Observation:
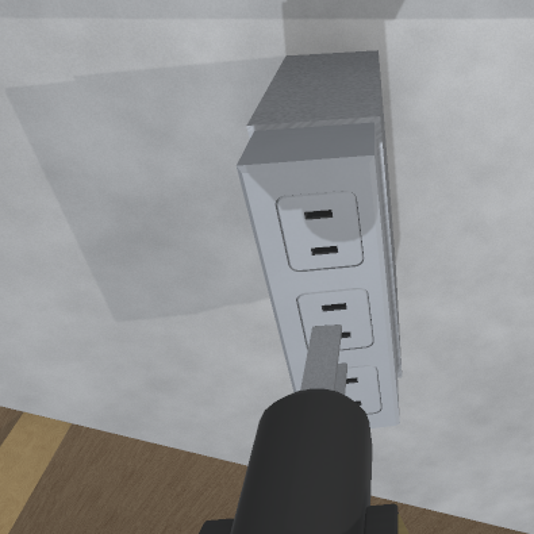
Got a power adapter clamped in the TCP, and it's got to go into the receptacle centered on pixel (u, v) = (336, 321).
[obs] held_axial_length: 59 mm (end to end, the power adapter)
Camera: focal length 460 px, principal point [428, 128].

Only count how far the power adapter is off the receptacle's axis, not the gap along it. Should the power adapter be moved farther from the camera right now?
Yes
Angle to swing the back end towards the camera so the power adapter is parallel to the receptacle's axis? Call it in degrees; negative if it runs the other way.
0
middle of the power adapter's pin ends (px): [330, 346]
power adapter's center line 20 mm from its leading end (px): [317, 438]
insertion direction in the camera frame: [-0.10, -0.45, 0.89]
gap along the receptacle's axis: 31.8 mm
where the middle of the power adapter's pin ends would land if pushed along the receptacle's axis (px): [340, 250]
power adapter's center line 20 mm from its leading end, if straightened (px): [321, 438]
